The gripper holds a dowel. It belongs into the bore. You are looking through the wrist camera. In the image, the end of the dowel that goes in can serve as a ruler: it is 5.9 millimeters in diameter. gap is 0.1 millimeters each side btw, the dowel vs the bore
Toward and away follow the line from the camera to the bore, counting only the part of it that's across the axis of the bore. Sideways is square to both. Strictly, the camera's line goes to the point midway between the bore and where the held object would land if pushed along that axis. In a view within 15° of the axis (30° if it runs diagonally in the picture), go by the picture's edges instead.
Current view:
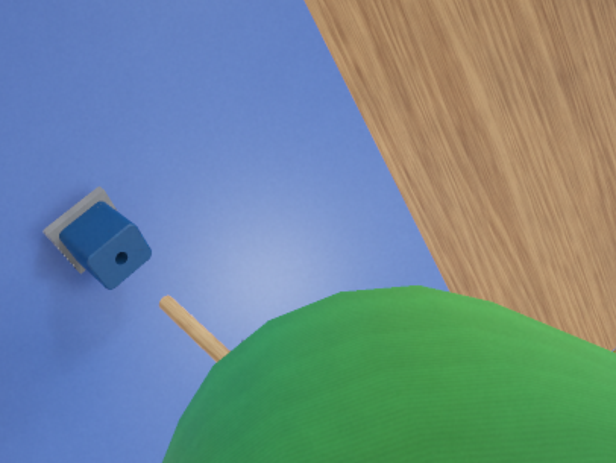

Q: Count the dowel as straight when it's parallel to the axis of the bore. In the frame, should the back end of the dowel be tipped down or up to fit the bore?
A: up
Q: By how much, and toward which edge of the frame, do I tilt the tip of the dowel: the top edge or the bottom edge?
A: 2° toward the bottom edge
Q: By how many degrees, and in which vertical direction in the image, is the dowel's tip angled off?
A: 2° up
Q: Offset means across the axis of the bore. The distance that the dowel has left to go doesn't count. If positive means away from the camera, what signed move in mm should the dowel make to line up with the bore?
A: +9.3 mm
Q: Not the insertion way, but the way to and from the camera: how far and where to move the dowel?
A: 9.3 mm farther from the camera
